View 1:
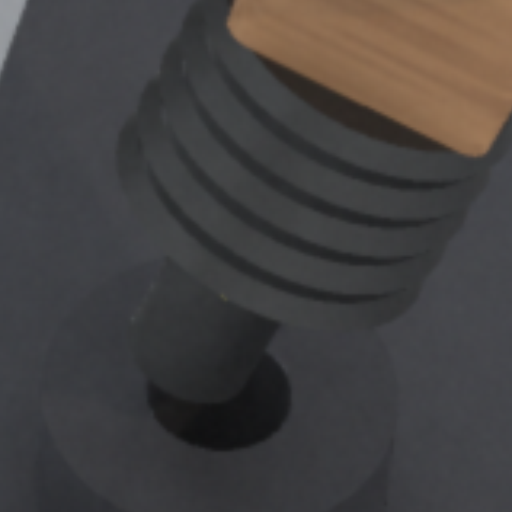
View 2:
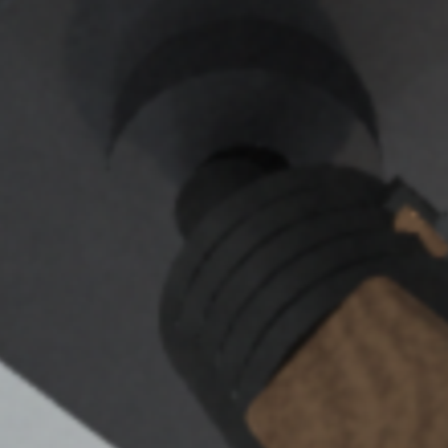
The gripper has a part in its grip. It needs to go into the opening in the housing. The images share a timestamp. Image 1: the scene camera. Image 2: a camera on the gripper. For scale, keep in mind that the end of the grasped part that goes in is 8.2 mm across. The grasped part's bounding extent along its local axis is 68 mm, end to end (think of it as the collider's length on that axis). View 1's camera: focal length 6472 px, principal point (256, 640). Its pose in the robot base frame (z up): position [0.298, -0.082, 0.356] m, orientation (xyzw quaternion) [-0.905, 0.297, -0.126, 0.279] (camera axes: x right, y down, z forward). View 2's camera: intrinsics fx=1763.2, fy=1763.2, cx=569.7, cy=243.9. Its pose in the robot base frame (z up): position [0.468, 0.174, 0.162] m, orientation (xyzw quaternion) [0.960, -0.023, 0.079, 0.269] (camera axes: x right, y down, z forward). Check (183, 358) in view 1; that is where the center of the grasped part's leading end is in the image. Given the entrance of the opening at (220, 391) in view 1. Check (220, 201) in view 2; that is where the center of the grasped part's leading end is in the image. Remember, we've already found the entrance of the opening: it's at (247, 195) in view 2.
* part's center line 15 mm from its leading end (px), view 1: (284, 187)
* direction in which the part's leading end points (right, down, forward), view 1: [-0.41, 0.66, 0.62]
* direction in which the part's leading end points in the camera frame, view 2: [-0.54, -0.50, 0.68]
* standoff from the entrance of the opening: 3 mm
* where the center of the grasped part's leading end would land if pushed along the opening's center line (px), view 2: (221, 181)
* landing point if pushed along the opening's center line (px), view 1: (181, 390)
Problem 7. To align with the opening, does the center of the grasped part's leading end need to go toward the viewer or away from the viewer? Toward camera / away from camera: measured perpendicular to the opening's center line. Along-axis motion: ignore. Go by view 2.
away
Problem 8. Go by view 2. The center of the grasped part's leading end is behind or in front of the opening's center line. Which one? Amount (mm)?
1 mm in front
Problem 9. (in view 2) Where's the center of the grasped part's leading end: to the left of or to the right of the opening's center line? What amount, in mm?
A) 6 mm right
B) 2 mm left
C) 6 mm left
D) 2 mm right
B
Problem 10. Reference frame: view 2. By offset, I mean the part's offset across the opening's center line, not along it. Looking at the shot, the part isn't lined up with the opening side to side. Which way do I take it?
Right
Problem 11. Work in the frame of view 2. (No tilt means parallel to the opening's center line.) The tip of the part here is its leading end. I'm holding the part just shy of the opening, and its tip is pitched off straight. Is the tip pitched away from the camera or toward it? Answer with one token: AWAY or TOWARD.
TOWARD
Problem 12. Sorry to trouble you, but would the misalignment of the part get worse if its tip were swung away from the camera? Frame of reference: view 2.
No
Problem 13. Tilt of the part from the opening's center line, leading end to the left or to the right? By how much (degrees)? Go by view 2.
23.5° left
